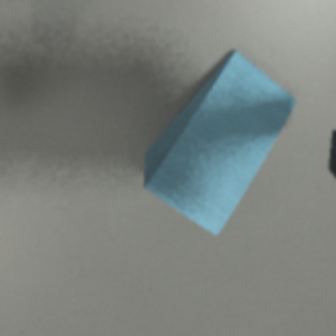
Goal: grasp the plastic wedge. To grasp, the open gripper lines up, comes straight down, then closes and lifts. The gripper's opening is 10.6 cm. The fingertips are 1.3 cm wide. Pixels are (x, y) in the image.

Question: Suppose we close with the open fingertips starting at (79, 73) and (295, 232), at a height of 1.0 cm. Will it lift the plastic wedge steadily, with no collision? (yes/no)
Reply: yes
